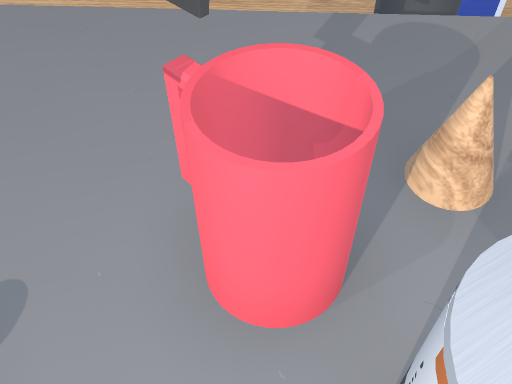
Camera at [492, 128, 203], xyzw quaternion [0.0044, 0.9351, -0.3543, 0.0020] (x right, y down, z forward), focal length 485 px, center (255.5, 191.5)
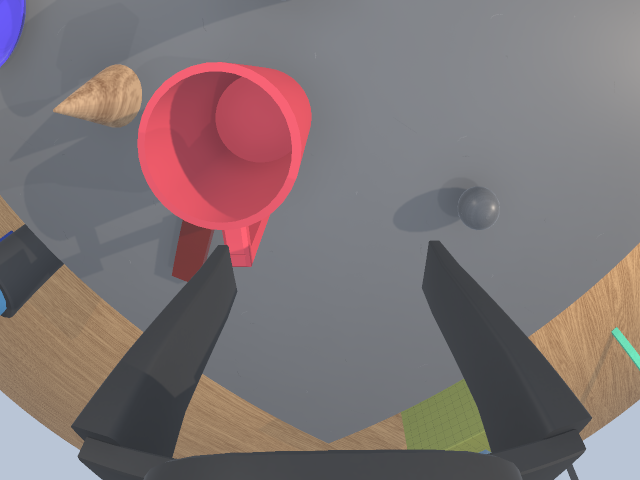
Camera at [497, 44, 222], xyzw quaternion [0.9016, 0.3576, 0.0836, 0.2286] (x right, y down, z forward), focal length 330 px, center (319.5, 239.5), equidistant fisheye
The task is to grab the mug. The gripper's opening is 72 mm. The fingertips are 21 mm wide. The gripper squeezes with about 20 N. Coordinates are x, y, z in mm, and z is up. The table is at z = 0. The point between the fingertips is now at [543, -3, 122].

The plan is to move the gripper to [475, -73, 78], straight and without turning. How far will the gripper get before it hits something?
About 73 mm

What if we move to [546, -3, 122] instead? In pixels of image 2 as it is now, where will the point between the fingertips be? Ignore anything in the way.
[333, 272]

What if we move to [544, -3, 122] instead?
[330, 269]
